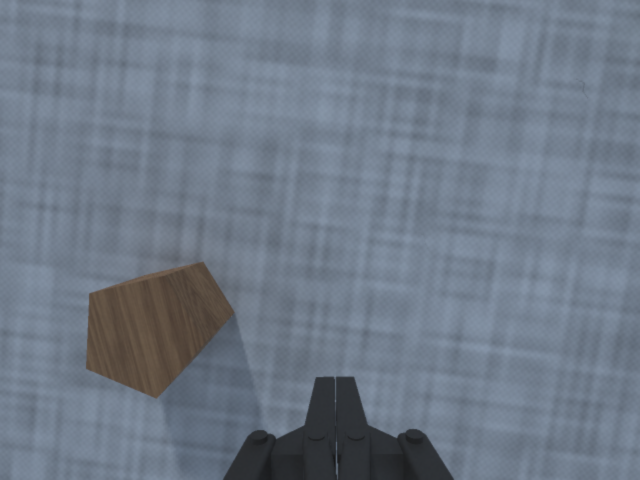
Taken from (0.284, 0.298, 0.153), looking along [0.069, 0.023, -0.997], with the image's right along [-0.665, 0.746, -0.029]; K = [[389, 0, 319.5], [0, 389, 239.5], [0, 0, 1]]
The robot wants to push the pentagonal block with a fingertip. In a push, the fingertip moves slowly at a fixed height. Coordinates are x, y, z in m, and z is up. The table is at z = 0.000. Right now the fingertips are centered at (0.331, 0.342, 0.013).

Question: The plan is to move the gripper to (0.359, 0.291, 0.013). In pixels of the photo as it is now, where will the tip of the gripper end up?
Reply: (183, 352)

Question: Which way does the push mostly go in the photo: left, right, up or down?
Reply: left

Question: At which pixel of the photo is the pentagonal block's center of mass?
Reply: (165, 320)

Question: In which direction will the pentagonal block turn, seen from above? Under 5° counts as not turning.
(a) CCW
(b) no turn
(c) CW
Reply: c

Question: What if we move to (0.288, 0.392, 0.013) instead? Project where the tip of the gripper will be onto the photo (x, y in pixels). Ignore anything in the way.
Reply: (513, 393)
